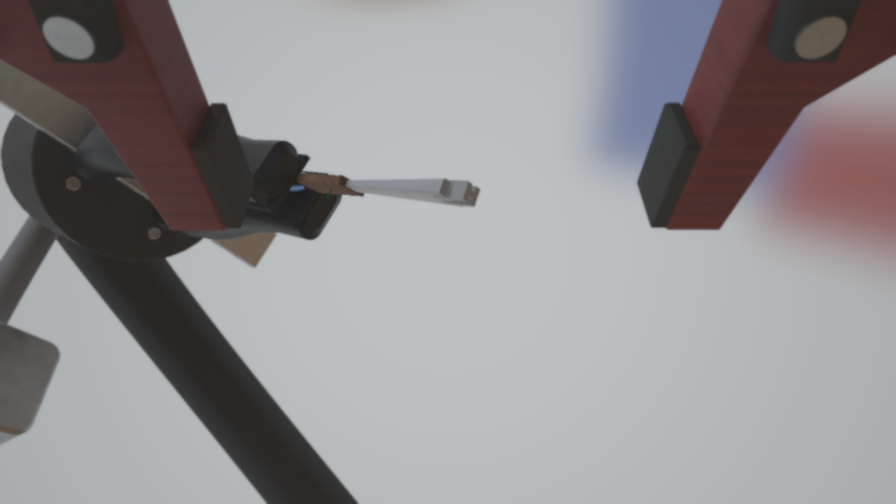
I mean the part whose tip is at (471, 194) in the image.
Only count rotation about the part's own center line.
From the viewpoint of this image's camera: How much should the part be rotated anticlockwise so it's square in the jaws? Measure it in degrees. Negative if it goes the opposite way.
-13
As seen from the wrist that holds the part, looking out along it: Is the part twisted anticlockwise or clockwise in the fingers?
clockwise
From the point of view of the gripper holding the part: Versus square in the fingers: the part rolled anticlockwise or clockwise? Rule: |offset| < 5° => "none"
clockwise
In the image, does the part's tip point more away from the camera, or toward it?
toward
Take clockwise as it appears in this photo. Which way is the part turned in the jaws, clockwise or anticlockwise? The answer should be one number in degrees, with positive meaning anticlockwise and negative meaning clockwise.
+13
